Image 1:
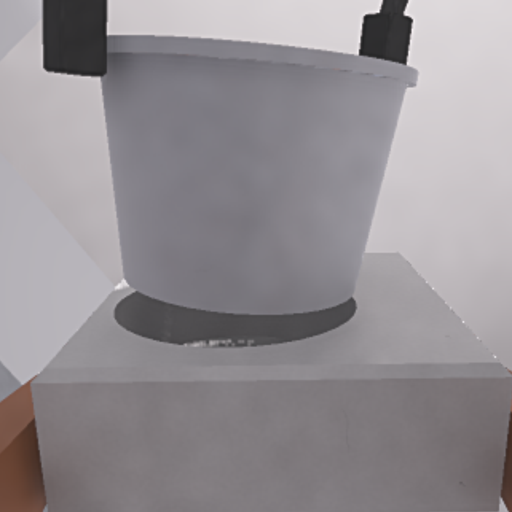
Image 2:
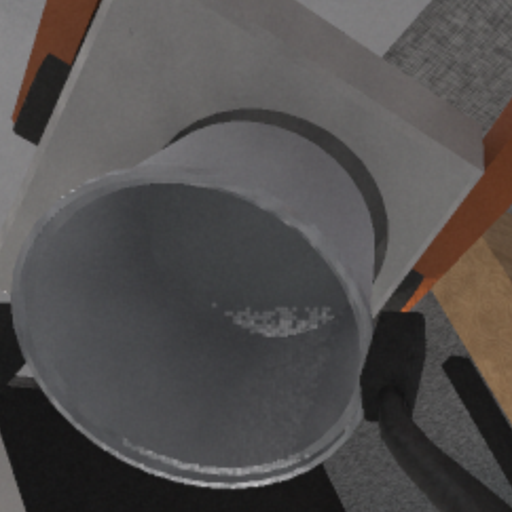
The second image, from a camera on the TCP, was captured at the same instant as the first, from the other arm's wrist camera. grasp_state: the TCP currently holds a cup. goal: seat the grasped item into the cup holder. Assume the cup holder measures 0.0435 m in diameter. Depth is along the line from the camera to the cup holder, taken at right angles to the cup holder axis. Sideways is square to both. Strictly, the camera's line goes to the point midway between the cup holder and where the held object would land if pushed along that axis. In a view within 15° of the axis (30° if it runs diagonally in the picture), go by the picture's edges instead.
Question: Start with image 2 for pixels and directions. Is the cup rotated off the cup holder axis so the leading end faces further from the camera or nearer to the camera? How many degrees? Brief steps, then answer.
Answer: If it were straight, the cup would be seen about 30° from end-on
It's seen about 29° from end-on
Its rear end leans 30 - 29 = 1° nearer to the camera, so its leading end points further from the camera
=> Further, 1°

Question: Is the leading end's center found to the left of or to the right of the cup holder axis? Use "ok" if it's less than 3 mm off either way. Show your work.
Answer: Leading end at (258, 237), cup holder at (266, 227)
Gap along the axis ≈ 5.0 mm
Pushed straight in, it lands at (262, 224)
Its miss has a component of 4.6 px to the left
Scale that way ≈ 5.77 px/mm
Offset = 4.6 / 5.77 = 0.8 mm
=> ok

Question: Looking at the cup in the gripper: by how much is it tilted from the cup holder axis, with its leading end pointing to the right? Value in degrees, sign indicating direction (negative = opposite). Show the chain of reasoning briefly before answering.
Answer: Leading end at (258, 237)
30 mm back along its center line: (207, 322)
If it were straight, that would be at (224, 332)
The difference has a component of 18.6 px to the left
At about 6.95 px/mm, that's 18.6 / 6.95 = 2.7 mm
Its rear end leans asin(2.7 / 30) = 5° that way, so its leading end points to the right
=> +5

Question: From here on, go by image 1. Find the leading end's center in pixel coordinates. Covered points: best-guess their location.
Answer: (240, 277)

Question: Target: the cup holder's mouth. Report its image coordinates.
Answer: (236, 302)

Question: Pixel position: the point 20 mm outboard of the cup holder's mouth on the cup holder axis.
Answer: (233, 193)

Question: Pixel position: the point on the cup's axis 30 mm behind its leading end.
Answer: (252, 103)

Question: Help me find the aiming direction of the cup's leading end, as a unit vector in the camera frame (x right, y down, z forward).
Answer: [-0.09, 0.96, 0.28]

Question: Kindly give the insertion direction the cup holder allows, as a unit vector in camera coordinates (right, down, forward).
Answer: [0.01, 0.96, 0.29]

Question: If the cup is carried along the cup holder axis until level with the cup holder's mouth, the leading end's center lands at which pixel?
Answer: (241, 303)
